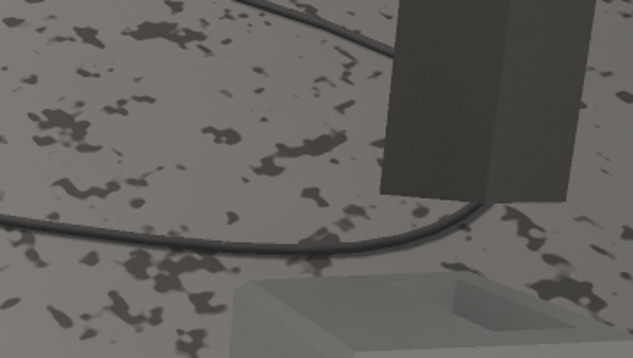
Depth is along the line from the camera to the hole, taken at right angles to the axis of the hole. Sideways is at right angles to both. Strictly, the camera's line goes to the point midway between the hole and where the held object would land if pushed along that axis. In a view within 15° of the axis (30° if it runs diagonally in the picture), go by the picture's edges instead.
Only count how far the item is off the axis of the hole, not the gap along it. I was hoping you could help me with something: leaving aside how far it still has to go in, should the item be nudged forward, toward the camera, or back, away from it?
forward

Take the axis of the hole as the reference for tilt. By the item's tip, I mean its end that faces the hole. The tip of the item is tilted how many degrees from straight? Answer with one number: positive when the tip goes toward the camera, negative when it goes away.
+5°

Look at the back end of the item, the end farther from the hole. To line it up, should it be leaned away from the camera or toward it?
Toward it

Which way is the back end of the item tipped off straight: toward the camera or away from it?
The back end is tipped away from the camera.

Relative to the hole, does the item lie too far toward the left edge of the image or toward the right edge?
It lies too far toward the left edge.

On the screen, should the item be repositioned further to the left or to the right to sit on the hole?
It should be repositioned further to the right.
